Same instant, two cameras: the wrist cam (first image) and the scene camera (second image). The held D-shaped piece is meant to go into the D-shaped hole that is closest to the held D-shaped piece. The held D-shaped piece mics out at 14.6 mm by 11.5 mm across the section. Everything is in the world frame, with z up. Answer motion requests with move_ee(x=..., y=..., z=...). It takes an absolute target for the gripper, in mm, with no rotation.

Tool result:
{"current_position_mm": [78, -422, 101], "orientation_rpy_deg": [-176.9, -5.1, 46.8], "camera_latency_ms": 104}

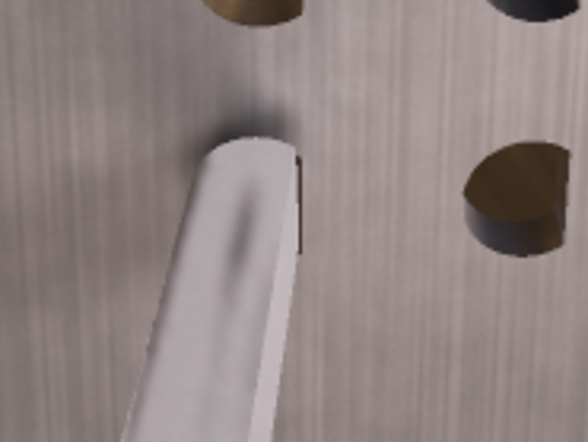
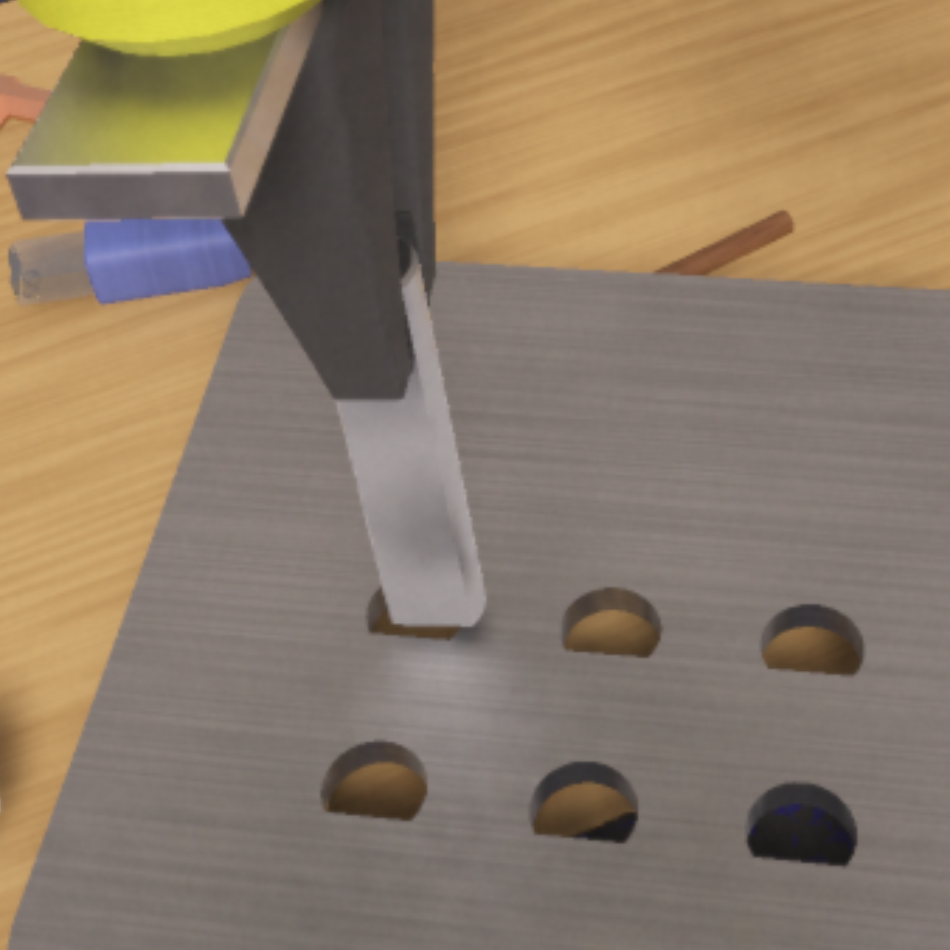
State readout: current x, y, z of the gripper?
[78, -422, 101]
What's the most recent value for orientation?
[-176.9, -5.1, 46.8]
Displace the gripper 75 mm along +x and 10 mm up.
move_ee(x=153, y=-422, z=111)
